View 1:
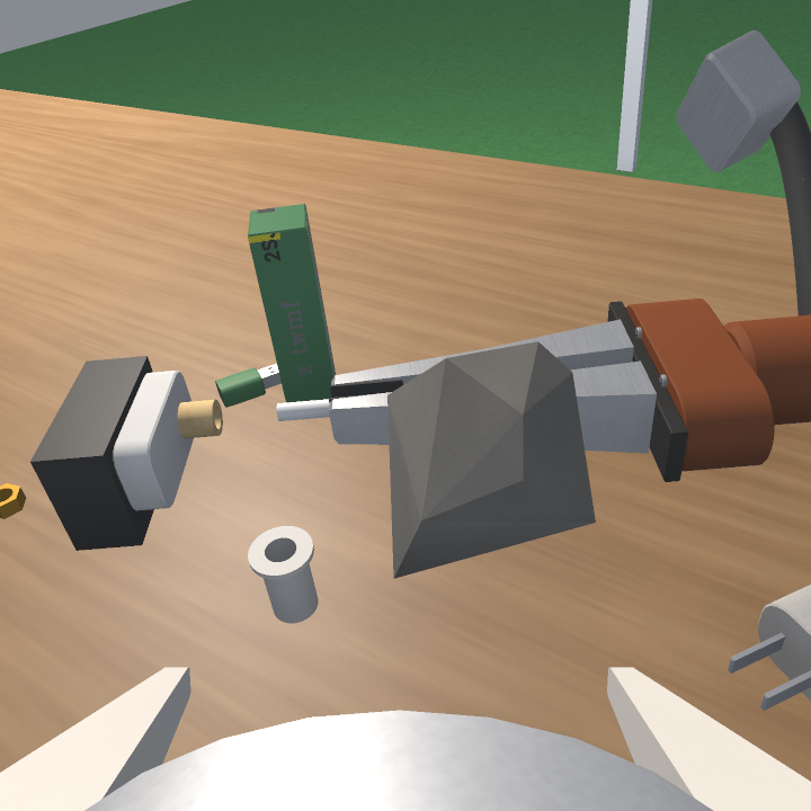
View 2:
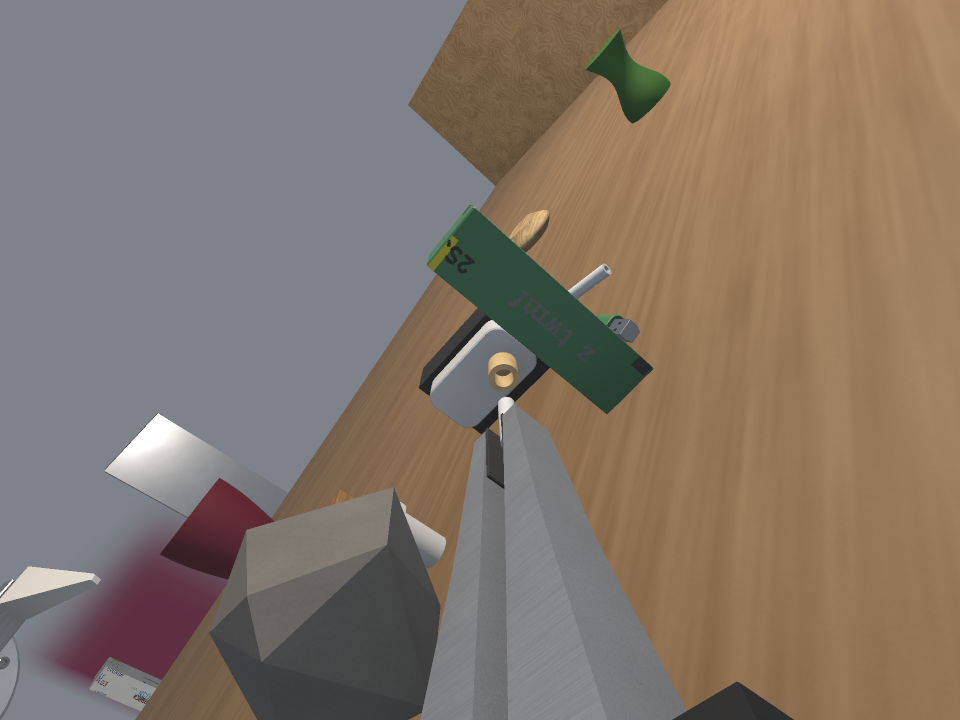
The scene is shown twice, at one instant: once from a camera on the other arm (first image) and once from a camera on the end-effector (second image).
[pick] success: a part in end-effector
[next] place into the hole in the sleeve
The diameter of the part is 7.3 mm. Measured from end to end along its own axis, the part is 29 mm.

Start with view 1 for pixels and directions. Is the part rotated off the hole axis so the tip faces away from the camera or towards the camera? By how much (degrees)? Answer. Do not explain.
0°
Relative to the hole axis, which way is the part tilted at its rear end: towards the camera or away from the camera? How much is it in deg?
0°
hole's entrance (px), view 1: (217, 417)
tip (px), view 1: (278, 412)
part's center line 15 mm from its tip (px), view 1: (315, 409)
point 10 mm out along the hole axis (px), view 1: (241, 415)
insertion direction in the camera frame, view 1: [-1.00, 0.09, 0.03]
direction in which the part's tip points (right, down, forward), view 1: [-1.00, 0.08, 0.03]
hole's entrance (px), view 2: (503, 378)
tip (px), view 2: (506, 404)
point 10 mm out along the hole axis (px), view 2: (504, 387)
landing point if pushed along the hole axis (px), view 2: (503, 378)
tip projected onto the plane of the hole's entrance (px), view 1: (217, 417)
